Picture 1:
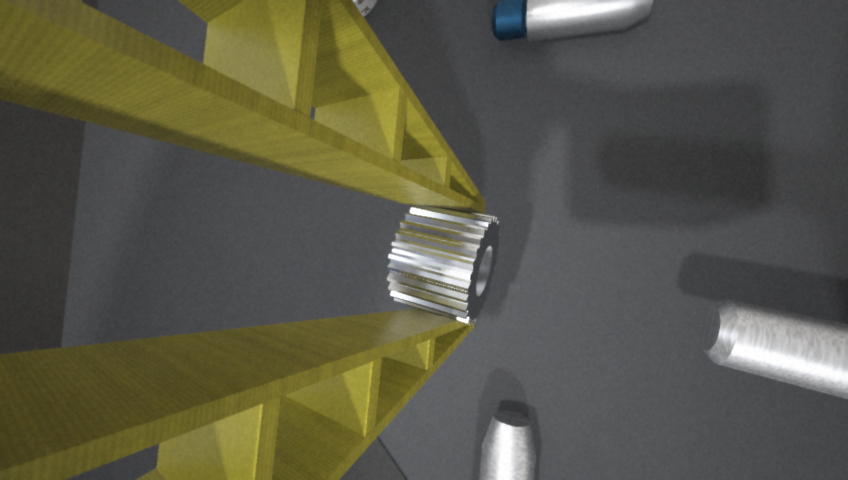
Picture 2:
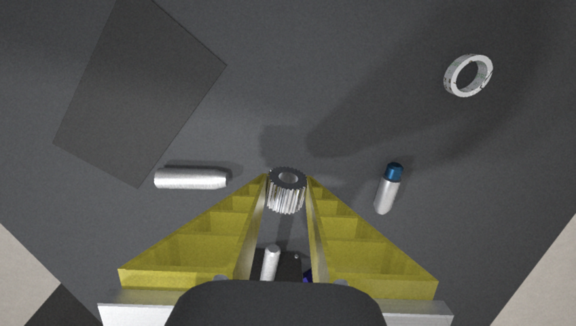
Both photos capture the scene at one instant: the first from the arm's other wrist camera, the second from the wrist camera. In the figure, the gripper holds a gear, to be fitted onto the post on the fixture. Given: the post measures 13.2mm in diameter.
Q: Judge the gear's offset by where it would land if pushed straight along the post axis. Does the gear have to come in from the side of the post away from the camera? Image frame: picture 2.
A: Yes

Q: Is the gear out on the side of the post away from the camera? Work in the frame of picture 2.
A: Yes

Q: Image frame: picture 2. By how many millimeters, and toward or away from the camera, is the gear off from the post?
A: 6 mm away from the camera.
